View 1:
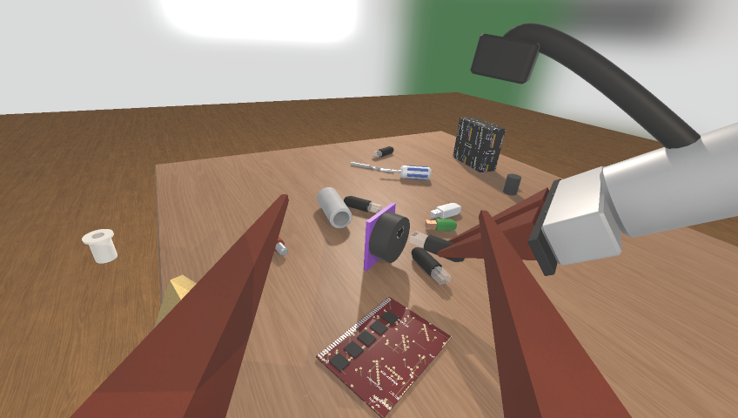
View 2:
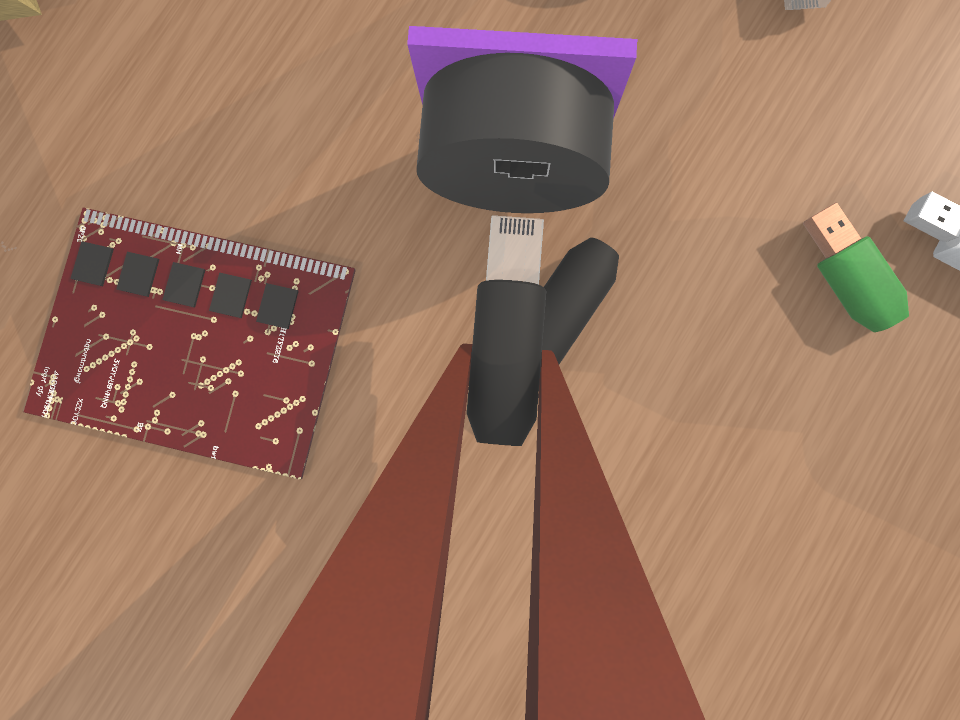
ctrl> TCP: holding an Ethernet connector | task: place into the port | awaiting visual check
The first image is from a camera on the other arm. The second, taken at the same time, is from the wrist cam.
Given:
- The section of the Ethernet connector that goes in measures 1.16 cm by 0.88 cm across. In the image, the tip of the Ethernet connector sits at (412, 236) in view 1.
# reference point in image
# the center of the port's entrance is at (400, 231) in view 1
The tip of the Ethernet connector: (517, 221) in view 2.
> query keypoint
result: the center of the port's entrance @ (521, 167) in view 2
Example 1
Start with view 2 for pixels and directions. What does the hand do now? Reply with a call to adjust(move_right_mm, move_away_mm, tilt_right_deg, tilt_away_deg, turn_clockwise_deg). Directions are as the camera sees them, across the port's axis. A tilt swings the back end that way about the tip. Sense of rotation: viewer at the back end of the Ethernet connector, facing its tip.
adjust(0.0, 0.0, 0, 0, 0)
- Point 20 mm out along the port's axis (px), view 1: (419, 239)
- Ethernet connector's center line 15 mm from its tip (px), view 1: (427, 242)
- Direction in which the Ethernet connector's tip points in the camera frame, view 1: [-0.83, -0.31, 0.46]
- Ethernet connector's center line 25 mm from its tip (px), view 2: (508, 330)
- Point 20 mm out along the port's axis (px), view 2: (514, 253)
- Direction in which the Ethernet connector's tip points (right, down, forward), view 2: [0.08, -0.99, 0.09]
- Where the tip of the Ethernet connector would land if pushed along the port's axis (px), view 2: (521, 167)
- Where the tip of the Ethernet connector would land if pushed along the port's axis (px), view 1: (400, 231)
